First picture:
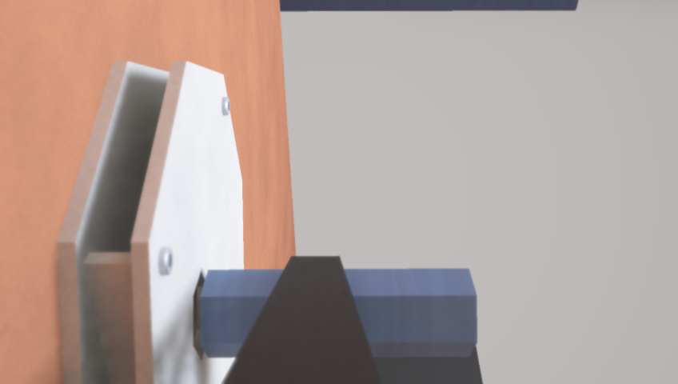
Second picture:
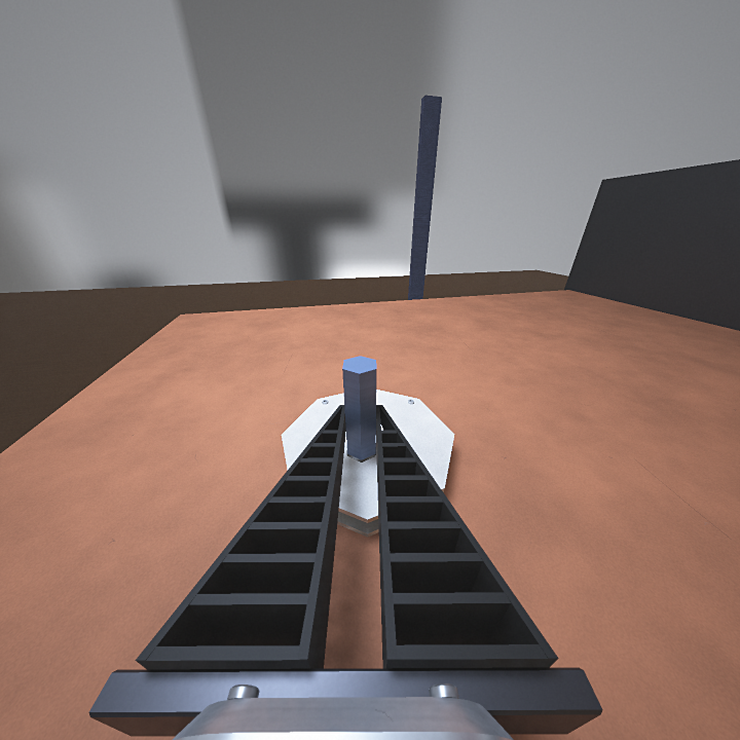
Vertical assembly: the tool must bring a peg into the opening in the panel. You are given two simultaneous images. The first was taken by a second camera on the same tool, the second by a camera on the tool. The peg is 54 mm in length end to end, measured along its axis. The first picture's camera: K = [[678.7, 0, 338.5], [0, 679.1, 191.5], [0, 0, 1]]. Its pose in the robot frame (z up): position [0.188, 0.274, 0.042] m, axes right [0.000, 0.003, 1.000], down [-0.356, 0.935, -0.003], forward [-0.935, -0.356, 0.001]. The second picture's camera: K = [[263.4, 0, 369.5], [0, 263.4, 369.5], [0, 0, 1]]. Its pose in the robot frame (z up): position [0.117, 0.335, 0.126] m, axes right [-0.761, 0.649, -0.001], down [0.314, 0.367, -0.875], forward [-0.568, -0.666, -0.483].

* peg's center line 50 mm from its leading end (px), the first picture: (452, 312)
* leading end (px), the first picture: (207, 313)
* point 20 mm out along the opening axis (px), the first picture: (299, 313)
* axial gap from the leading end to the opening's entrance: 1 mm
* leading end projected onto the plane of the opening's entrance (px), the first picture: (201, 313)
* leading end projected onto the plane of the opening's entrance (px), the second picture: (361, 449)

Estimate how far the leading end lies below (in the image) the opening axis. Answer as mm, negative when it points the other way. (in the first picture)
0
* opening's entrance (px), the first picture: (201, 313)

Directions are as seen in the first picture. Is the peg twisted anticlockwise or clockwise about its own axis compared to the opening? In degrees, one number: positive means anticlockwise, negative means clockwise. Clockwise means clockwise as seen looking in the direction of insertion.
0
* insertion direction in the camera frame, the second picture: [0.00, 0.88, 0.48]
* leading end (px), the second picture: (361, 447)
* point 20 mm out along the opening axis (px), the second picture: (361, 421)
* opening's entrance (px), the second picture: (361, 449)
